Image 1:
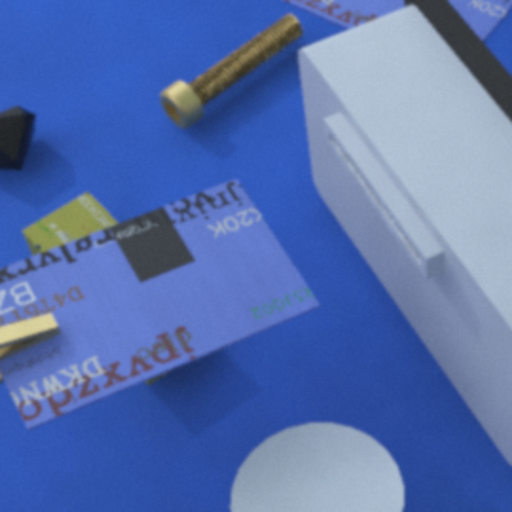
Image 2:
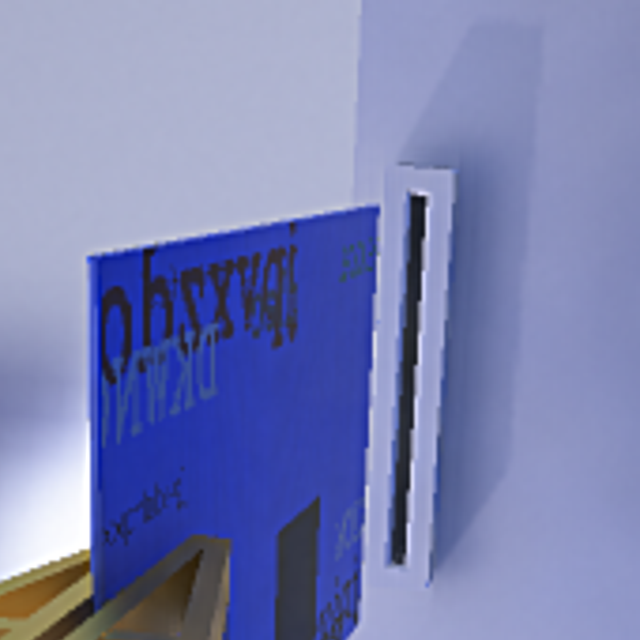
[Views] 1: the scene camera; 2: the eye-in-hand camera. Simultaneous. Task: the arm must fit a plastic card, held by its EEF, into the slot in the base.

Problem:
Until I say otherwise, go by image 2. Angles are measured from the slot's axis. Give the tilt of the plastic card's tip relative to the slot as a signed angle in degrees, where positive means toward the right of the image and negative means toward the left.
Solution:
+3°

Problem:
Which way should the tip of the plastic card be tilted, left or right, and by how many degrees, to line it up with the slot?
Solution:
Left, 3 degrees

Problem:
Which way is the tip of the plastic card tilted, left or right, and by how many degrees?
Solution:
Right, 3 degrees
